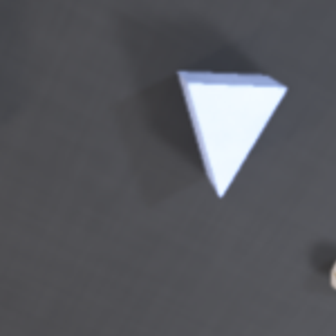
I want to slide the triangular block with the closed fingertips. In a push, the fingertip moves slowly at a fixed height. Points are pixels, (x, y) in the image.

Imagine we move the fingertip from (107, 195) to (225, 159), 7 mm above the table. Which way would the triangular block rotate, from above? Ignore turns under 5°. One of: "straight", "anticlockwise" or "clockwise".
anticlockwise
